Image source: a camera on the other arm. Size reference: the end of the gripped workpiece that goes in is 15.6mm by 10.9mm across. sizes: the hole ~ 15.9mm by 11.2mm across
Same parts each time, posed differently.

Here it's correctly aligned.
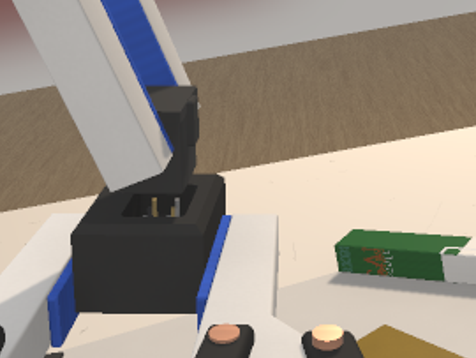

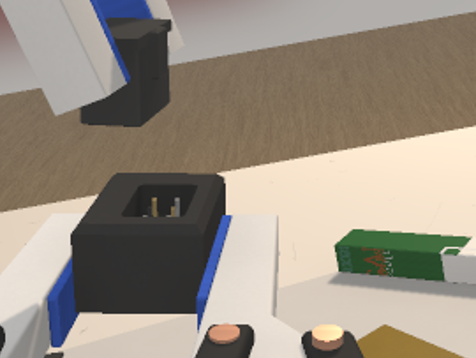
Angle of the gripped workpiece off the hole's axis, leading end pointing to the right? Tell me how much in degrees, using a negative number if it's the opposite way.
0
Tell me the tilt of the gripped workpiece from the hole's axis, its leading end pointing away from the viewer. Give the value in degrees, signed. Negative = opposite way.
0
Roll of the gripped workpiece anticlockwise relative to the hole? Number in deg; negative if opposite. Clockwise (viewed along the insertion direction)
-8
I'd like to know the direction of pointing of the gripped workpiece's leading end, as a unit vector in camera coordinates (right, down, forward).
[-0.01, 0.97, 0.24]

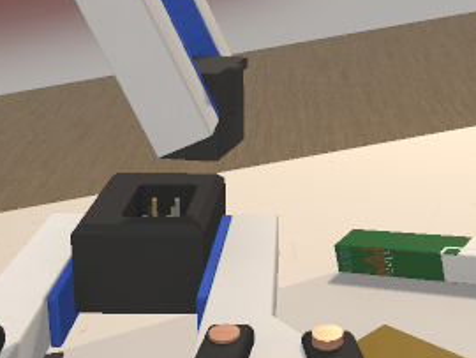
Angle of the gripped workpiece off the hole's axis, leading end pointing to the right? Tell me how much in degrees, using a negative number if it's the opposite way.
-1
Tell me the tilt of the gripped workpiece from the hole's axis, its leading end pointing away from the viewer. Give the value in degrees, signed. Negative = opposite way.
-3
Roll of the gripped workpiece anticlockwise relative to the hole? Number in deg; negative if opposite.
-11
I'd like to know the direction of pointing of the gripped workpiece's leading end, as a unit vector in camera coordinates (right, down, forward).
[-0.01, 0.98, 0.17]

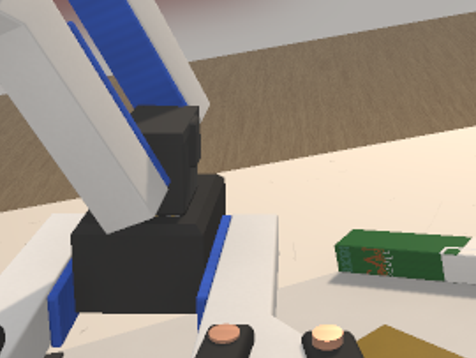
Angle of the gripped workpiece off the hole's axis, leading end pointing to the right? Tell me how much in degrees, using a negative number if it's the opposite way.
0
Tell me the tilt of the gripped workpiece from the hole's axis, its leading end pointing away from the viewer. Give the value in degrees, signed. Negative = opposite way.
0
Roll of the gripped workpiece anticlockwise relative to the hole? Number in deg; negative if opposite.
0
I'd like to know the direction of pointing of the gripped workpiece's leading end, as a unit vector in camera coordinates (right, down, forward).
[-0.02, 0.97, 0.23]

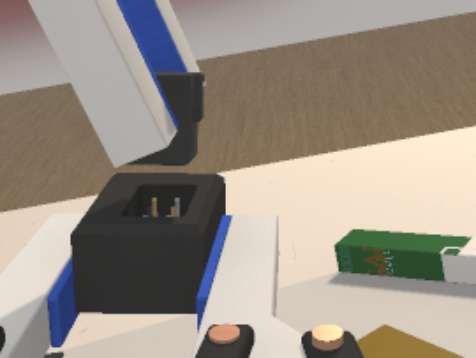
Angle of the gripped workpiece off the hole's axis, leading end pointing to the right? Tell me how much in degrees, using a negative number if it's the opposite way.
-3
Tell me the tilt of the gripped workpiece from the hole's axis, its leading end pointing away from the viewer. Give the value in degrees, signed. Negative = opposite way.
-12
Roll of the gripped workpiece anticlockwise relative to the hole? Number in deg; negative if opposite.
3
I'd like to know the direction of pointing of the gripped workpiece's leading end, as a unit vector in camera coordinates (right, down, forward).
[-0.01, 1.00, 0.02]

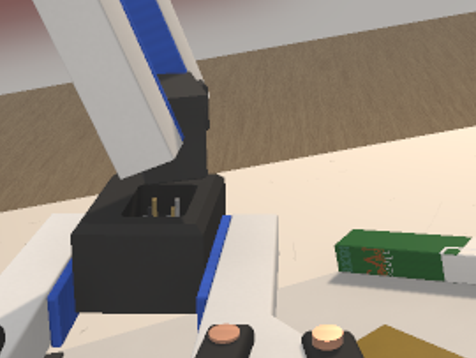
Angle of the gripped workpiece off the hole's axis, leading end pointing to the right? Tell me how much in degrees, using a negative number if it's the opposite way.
1
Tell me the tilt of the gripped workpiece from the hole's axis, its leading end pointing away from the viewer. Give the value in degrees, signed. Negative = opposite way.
0
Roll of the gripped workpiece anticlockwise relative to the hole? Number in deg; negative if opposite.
19
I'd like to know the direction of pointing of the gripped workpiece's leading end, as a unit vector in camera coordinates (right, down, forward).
[0.00, 0.97, 0.24]

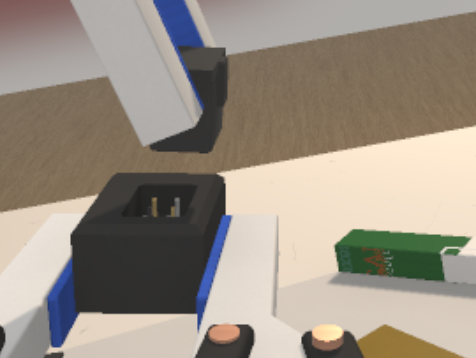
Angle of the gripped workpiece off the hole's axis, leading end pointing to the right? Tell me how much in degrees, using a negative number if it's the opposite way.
-2
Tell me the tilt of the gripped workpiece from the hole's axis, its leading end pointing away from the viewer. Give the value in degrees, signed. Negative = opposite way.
1
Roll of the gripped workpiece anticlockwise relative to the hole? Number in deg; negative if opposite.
0
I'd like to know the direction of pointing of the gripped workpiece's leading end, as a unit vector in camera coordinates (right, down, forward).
[-0.05, 0.97, 0.24]
